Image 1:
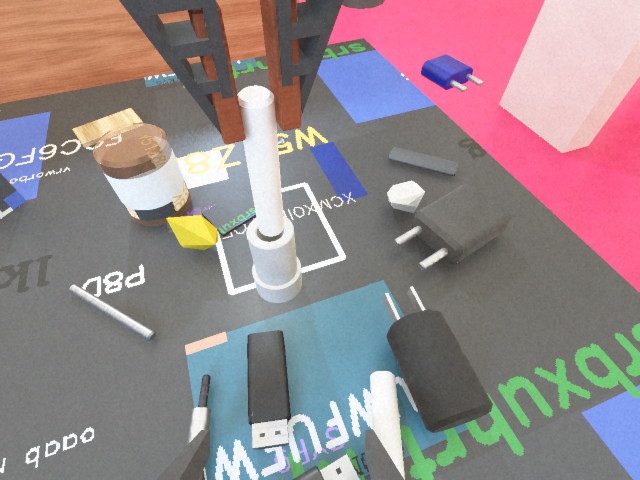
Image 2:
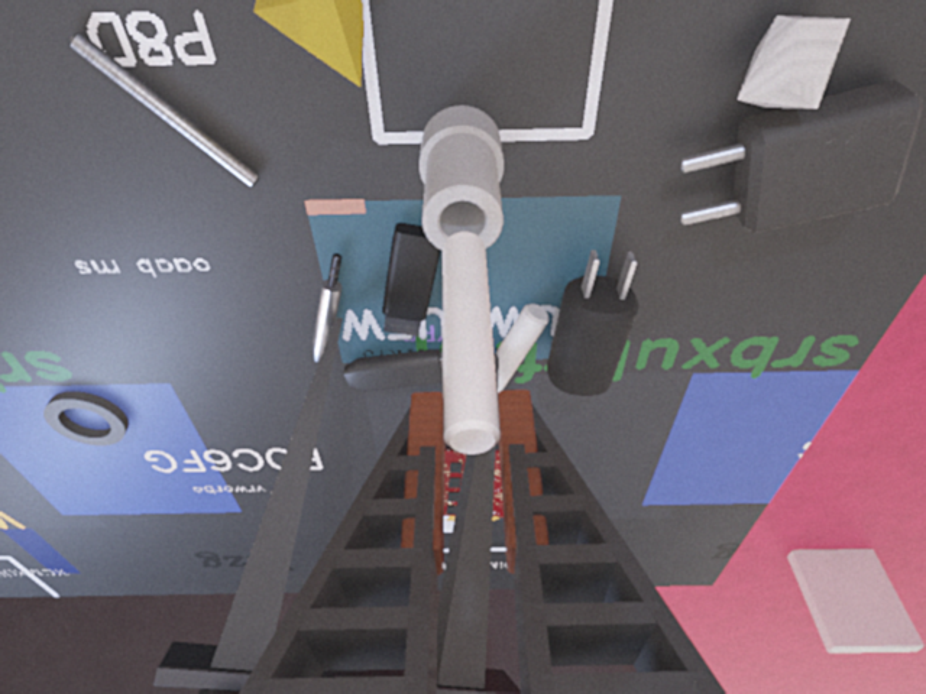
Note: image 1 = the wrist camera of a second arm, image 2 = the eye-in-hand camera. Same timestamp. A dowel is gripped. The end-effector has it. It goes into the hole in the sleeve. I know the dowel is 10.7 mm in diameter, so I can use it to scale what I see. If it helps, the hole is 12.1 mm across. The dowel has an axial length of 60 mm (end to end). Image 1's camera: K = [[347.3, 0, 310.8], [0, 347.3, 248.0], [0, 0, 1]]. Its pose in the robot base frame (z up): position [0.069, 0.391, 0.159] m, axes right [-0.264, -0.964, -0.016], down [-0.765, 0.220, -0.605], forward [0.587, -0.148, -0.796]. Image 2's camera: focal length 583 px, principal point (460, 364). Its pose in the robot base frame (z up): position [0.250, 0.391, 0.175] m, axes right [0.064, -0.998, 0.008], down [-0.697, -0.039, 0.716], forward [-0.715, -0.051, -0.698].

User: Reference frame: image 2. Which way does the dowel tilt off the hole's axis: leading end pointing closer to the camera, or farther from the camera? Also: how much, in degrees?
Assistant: closer, 3 degrees

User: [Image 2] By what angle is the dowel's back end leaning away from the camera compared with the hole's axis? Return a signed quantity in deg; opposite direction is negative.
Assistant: 3

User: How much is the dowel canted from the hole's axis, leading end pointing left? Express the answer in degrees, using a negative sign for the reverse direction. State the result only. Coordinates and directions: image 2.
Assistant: 1

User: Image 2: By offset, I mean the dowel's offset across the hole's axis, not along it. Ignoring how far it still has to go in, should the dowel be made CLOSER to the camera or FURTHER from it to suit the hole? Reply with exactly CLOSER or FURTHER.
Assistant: CLOSER

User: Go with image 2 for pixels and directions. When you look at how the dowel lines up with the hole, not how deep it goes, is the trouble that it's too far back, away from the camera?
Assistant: Yes
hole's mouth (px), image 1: (270, 230)
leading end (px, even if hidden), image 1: (271, 227)
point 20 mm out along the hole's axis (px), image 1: (264, 197)
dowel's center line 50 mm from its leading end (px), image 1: (258, 124)
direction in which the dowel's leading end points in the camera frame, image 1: [-0.02, 0.57, 0.82]
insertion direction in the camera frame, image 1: [0.02, 0.61, 0.80]
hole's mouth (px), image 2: (462, 222)
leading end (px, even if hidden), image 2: (463, 246)
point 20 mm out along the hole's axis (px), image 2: (463, 269)
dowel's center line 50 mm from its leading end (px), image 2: (470, 400)
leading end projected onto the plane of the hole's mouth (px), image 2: (463, 234)
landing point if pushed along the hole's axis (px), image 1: (272, 236)

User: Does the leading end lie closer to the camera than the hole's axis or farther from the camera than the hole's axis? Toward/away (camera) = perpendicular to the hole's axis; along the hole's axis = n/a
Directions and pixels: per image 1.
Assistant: closer
